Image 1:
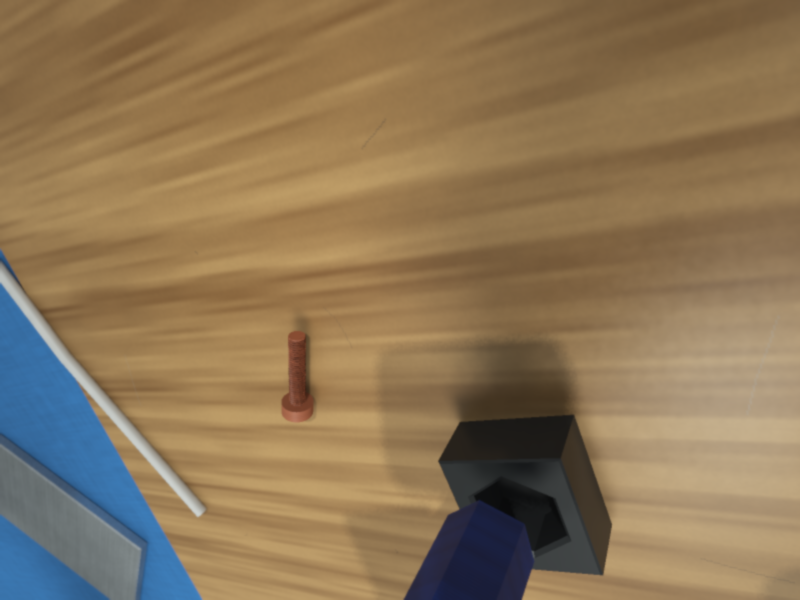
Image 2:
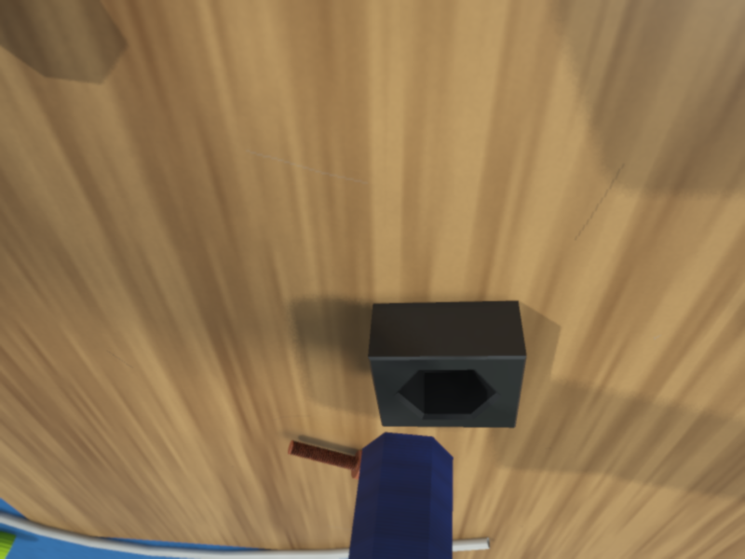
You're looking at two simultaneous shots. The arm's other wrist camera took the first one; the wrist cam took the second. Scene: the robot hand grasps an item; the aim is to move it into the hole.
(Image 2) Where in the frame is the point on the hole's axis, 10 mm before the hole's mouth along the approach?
[448, 445]

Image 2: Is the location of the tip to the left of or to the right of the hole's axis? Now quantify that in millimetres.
left, 7.2 mm

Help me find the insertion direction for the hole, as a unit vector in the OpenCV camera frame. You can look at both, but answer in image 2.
[0.07, -0.72, 0.69]

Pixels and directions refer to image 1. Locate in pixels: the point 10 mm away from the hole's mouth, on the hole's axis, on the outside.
[503, 560]

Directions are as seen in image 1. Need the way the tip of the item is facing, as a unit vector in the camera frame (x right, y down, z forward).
[0.44, -0.41, 0.80]

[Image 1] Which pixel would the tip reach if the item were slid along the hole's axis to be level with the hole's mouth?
[508, 489]

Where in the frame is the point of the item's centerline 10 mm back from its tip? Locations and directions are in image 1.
[470, 584]

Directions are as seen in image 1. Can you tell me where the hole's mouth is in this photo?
[518, 518]

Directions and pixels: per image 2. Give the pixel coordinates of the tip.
[407, 452]

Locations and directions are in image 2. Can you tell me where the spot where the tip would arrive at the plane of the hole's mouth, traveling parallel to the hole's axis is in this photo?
[409, 394]

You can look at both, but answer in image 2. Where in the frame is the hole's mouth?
[446, 396]

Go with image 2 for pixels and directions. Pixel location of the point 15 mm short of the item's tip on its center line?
[401, 542]

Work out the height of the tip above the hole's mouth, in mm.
11.8 mm

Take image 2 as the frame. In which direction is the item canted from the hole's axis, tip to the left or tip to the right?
right

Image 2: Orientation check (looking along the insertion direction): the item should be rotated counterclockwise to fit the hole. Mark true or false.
True

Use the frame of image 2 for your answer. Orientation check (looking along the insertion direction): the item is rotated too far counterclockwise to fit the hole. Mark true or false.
False

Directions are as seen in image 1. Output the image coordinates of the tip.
[490, 537]

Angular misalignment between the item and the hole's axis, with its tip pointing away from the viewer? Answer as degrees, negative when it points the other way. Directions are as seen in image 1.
2
